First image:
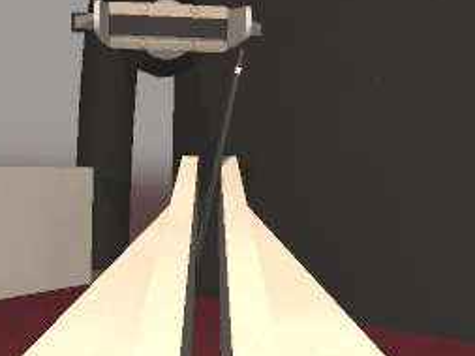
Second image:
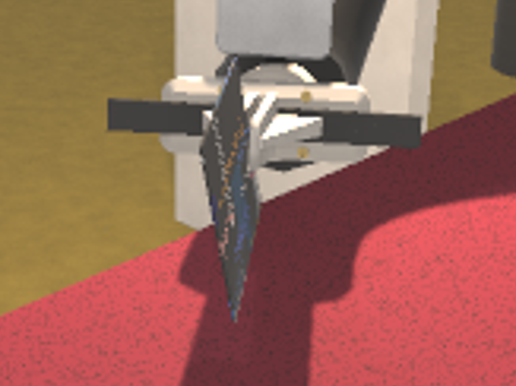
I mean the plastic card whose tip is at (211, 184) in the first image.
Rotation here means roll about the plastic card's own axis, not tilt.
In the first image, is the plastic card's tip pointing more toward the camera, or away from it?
away
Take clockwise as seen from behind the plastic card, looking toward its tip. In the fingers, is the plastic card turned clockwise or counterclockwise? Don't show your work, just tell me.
clockwise
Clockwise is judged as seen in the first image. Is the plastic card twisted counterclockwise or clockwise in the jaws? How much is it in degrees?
11° clockwise
